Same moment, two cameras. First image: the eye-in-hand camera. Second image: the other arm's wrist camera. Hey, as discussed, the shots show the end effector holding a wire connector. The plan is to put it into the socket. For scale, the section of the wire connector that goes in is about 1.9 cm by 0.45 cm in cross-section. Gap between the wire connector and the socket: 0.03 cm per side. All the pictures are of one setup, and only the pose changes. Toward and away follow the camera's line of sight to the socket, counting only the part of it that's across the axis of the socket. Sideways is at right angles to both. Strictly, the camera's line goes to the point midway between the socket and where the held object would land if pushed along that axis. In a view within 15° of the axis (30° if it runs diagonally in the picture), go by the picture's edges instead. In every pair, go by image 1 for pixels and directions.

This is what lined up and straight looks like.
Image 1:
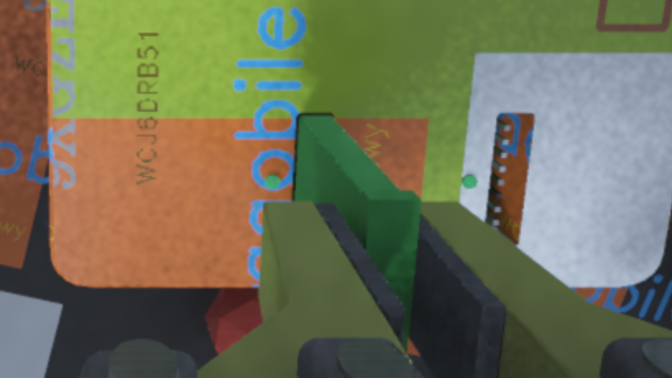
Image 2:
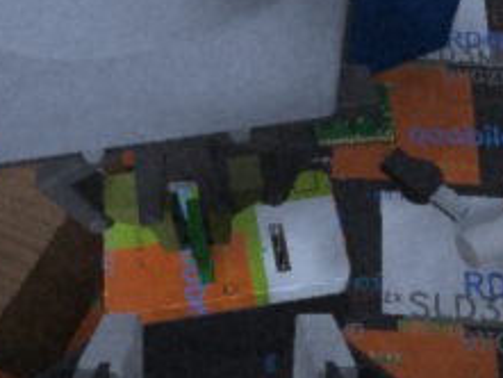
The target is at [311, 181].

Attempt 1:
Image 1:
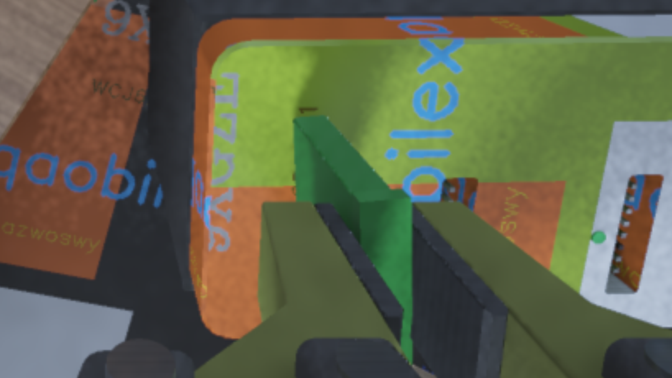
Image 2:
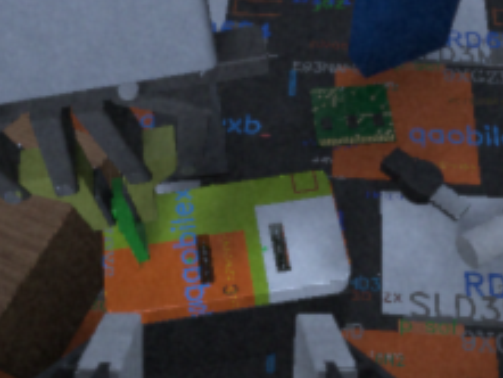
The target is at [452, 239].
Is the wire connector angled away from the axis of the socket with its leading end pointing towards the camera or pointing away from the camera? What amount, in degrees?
away, 3.9°

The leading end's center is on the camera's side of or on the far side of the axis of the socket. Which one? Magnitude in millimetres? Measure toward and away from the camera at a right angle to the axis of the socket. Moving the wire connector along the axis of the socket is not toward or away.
camera's side, 22.0 mm

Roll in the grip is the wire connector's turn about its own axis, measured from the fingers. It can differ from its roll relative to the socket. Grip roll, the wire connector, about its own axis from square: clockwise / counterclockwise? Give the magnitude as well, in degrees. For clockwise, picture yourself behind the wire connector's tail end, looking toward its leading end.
counterclockwise, 5.2°
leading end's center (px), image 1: [311, 181]

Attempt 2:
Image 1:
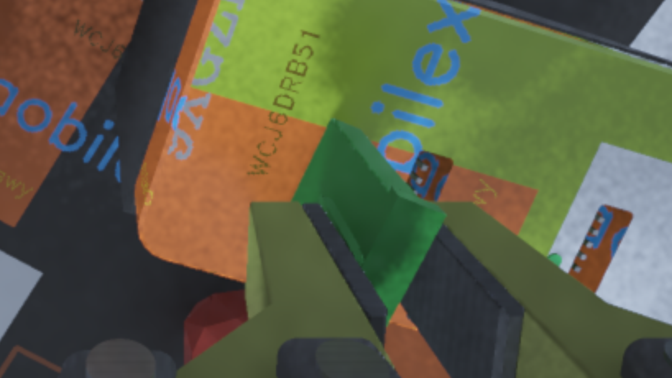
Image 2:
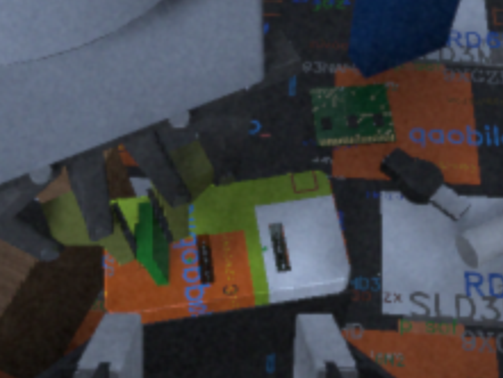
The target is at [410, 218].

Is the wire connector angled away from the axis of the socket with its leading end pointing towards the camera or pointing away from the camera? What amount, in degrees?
away, 3.5°

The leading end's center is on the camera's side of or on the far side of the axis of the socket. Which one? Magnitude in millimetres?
camera's side, 12.6 mm

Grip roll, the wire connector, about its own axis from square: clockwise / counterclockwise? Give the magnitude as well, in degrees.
clockwise, 21.5°

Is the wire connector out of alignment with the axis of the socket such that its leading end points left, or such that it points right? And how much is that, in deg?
right, 2.5°
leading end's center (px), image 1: [316, 184]

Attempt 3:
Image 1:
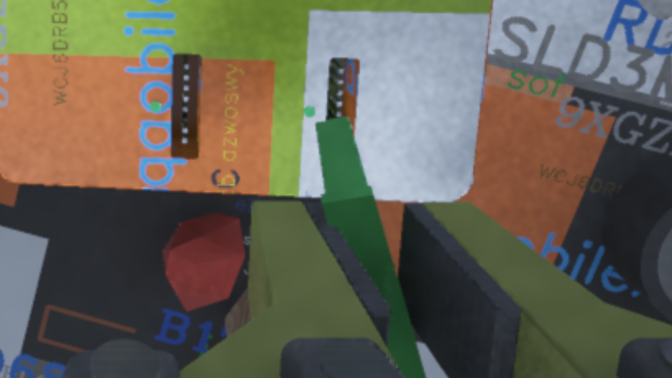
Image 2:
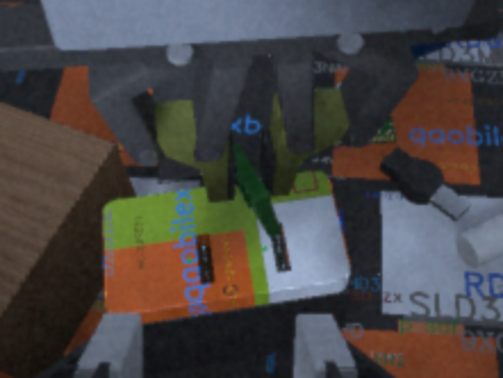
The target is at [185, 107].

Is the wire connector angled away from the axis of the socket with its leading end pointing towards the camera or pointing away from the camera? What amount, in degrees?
away, 3.1°

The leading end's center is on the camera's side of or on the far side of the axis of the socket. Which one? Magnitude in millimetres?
far side, 7.3 mm

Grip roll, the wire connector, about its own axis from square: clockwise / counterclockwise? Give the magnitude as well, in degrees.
counterclockwise, 18.2°

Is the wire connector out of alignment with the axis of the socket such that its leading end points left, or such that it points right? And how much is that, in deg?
right, 8.6°
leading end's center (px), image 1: [350, 183]

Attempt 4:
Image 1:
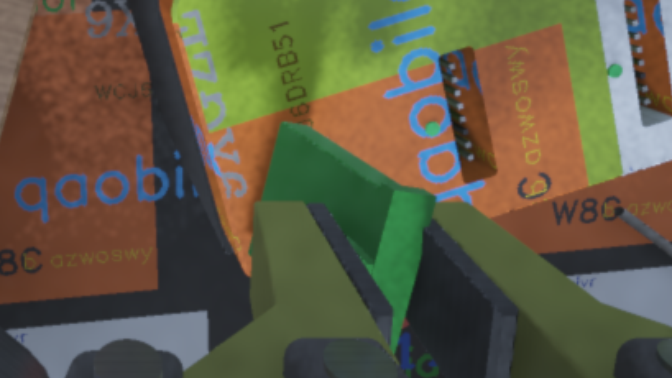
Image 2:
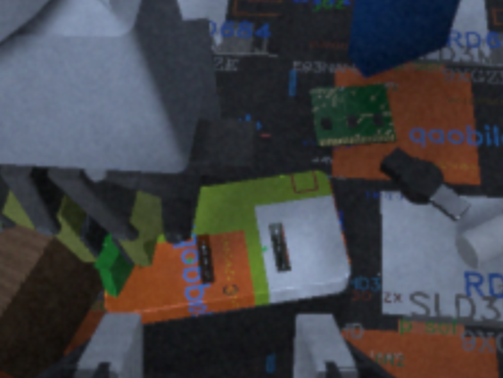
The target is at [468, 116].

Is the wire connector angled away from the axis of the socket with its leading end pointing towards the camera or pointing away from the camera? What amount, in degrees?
towards, 4.3°

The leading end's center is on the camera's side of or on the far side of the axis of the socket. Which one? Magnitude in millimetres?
camera's side, 14.6 mm

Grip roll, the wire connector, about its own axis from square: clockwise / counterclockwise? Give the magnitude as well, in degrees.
clockwise, 12.9°

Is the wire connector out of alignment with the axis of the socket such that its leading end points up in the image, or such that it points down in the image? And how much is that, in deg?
down, 6.1°
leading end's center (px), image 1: [277, 189]

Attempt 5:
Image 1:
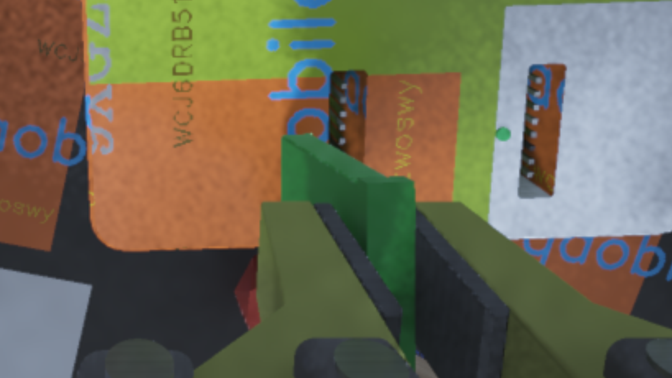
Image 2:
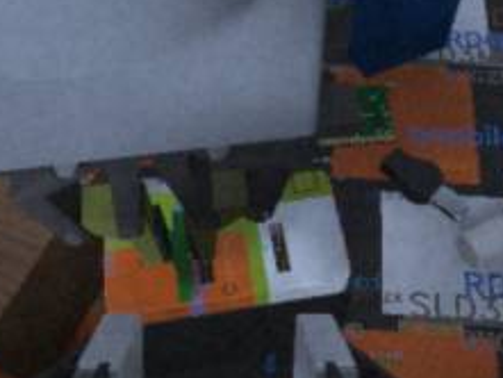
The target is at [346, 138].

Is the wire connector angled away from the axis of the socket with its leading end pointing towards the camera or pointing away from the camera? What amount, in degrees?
away, 4.6°

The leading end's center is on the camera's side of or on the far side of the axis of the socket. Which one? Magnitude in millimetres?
far side, 2.3 mm

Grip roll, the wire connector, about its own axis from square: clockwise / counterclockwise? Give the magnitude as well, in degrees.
counterclockwise, 0.5°

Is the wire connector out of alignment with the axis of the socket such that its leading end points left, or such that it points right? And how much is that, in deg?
left, 10.3°
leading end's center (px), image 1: [296, 203]
